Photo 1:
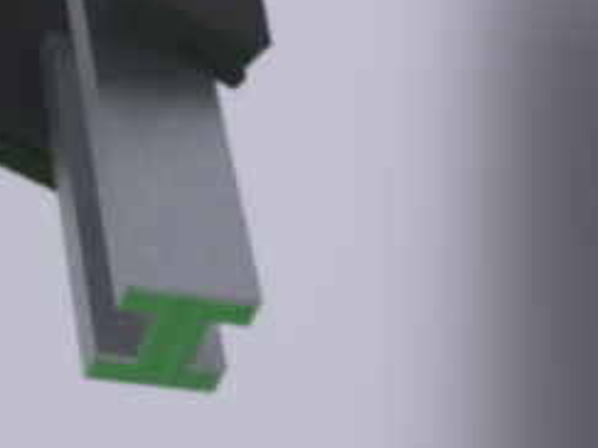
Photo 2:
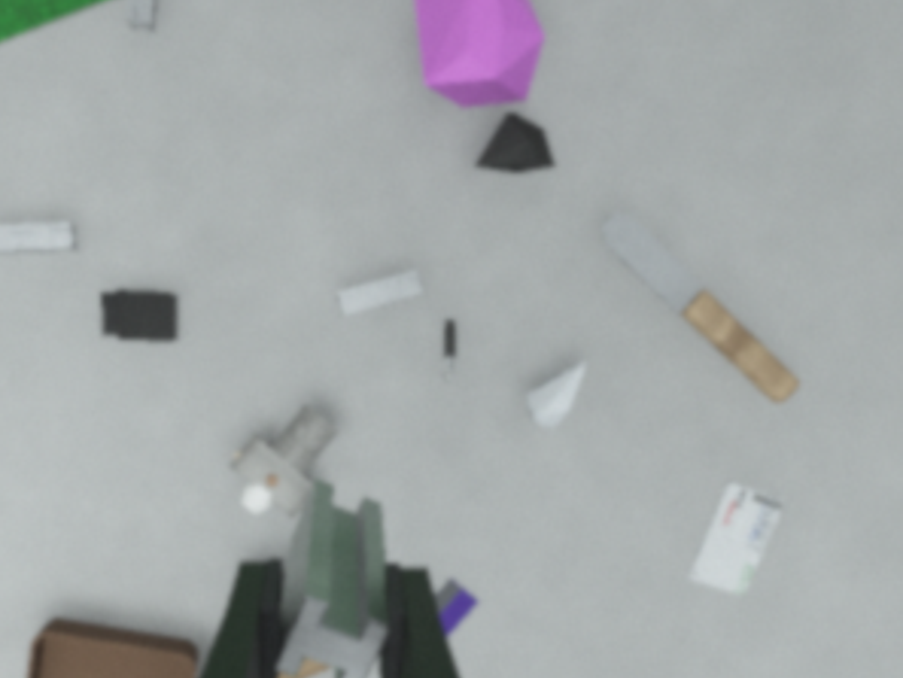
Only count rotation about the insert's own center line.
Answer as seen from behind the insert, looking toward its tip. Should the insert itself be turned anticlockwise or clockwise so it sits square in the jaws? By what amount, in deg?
anticlockwise, 20°
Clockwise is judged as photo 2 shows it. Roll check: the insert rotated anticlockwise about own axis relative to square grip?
no
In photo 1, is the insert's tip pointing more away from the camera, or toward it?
toward
